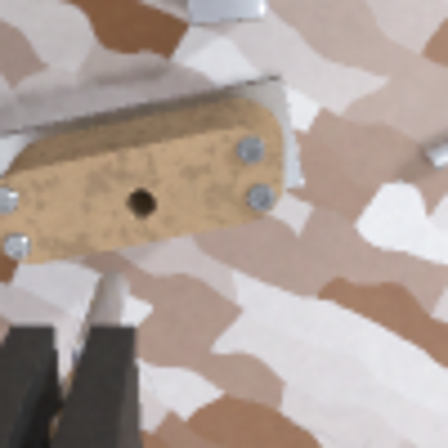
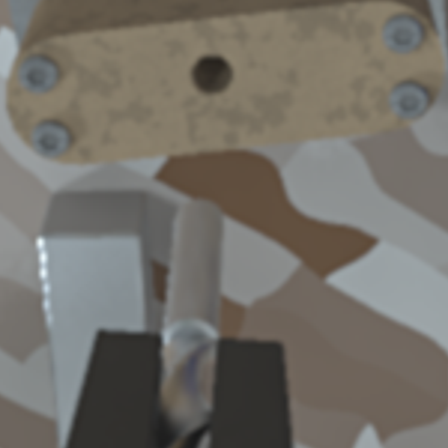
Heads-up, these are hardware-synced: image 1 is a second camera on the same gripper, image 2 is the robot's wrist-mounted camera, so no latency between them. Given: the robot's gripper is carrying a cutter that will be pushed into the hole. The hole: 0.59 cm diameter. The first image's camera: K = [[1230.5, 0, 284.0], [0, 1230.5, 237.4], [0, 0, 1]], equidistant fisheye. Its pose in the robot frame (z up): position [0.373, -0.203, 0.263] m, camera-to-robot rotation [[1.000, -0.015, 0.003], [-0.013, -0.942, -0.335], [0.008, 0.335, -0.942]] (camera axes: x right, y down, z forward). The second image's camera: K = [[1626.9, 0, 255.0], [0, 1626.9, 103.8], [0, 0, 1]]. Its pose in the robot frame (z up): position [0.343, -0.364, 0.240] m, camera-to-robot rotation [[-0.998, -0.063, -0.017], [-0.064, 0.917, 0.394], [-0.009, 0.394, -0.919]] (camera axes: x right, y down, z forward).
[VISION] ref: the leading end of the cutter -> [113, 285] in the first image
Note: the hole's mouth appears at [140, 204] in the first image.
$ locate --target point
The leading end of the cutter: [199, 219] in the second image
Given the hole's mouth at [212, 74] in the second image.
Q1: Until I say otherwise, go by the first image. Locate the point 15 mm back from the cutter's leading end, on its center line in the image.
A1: [101, 322]
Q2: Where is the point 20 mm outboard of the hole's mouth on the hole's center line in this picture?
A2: [129, 237]
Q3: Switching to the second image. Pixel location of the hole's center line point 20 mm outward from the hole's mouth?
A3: [207, 133]
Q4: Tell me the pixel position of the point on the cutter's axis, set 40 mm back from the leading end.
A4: [185, 413]
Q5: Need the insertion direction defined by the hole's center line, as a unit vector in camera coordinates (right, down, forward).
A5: [0.01, -0.39, 0.92]
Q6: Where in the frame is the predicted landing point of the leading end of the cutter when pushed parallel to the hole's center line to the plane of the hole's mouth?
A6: [212, 74]
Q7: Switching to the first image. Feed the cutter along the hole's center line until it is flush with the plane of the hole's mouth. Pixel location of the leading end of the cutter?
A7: [140, 204]
